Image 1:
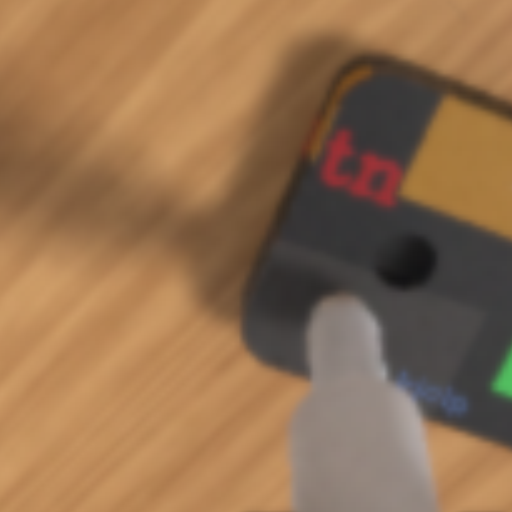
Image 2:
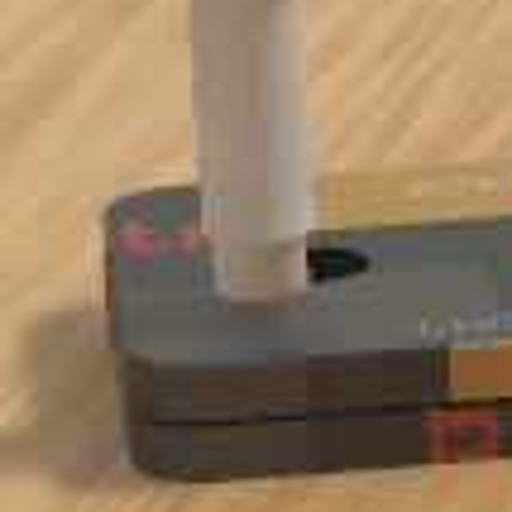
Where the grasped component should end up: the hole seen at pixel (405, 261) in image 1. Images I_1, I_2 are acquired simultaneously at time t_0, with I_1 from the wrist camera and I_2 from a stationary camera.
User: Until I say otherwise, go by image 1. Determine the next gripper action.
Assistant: Move the grasped component 10.6 mm right and 6.1 mm towards the camera. Then slide it straight in.
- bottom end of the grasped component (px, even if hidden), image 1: (340,317)
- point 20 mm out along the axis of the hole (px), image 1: (419,325)
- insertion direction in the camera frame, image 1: [-0.02, -0.64, 0.77]
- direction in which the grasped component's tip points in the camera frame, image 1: [-0.02, -0.64, 0.77]
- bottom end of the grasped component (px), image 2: (262,286)
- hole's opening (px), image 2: (318,264)
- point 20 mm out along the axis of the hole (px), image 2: (305,48)
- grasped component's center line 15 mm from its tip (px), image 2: (251,121)
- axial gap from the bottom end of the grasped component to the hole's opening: 2.2 mm
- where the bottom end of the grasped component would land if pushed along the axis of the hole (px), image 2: (263,310)
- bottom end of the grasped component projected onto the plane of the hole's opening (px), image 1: (339,311)
